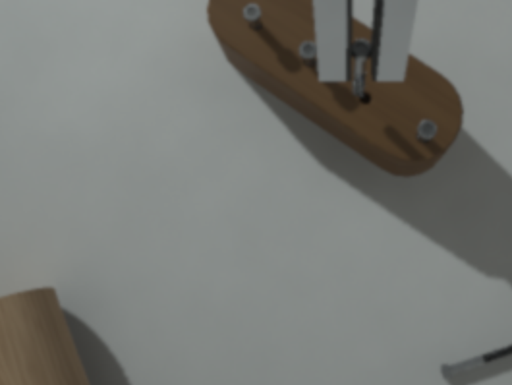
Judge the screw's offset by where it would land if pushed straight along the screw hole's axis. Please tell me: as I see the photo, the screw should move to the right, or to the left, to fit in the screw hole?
To the right
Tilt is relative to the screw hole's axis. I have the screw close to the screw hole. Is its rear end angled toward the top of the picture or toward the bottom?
Top
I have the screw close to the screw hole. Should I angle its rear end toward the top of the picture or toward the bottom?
Bottom
